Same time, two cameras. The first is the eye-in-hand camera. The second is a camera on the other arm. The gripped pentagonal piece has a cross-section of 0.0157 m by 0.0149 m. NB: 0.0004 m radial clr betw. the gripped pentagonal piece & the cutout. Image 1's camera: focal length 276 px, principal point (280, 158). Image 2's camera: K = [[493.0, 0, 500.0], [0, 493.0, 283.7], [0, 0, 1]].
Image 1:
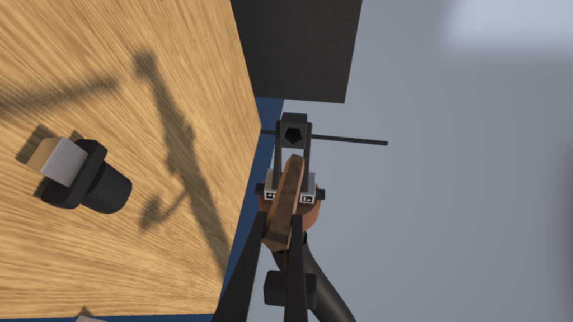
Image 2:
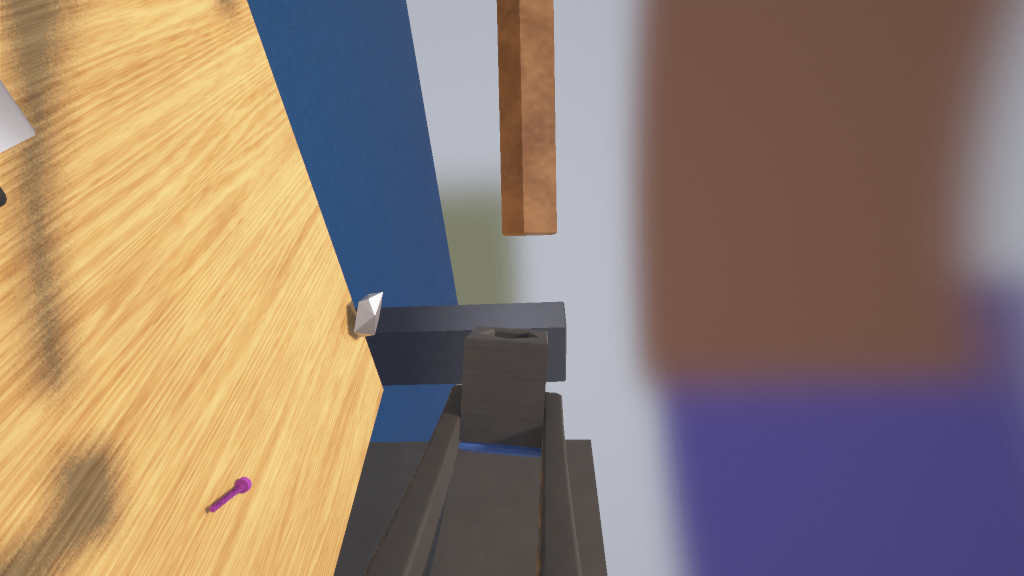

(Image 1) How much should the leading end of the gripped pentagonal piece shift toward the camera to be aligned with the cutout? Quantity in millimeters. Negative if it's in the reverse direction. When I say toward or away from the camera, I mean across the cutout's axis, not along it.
11.1
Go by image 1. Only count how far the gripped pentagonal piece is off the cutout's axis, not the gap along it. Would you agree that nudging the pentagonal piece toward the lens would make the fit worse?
No
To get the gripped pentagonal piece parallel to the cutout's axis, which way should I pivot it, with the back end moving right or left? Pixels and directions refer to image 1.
Right
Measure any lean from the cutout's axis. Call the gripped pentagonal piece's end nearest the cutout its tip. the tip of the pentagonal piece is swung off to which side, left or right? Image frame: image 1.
right
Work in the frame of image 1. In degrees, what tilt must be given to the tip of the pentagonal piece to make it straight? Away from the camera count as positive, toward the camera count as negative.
+2°
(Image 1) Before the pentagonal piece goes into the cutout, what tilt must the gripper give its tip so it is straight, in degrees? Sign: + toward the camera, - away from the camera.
-2°
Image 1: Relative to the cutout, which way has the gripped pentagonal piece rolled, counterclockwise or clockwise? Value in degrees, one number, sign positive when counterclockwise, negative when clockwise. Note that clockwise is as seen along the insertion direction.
-12
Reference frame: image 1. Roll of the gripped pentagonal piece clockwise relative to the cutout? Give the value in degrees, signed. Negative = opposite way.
12
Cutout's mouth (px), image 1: (292, 135)
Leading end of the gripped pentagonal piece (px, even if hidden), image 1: (296, 161)
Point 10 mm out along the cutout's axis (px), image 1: (292, 139)
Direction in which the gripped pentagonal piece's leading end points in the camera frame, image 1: [0.17, -0.44, 0.88]
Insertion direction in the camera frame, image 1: [0.09, -0.42, 0.90]
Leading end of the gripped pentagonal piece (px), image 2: (531, 235)
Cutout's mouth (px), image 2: (509, 333)
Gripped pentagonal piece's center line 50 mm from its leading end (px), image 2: (527, 53)
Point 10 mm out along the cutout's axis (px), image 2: (511, 301)
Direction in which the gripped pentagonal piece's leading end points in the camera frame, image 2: [0.02, 1.00, 0.08]
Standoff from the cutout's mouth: 30.2 mm
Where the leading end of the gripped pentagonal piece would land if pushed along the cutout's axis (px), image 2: (524, 340)
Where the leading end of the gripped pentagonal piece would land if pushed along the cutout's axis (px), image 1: (297, 147)
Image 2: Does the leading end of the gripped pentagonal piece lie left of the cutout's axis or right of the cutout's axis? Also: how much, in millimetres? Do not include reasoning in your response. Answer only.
Right, 4.8 mm
